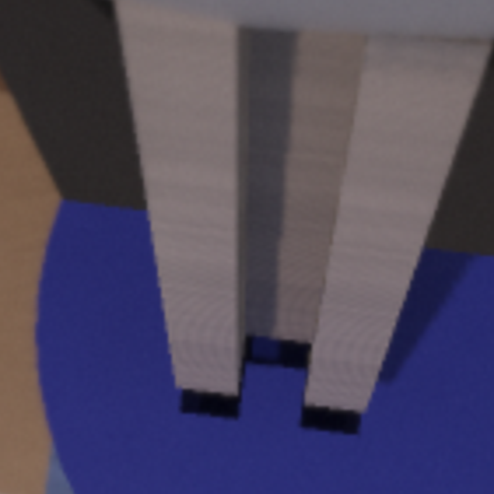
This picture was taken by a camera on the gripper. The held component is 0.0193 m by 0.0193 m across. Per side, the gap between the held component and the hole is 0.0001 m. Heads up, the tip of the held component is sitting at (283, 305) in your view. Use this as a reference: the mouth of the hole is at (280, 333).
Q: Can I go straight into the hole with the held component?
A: Yes. It's lined up and straight, so slide it straight in.

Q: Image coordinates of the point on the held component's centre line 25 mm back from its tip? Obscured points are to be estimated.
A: (291, 218)

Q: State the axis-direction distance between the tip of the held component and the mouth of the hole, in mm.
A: 10.5

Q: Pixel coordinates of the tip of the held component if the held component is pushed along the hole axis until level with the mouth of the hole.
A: (280, 333)

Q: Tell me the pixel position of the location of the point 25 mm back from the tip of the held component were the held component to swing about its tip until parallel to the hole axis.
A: (291, 219)

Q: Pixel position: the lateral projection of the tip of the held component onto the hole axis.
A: (283, 305)

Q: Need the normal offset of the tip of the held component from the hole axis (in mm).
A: 0.0
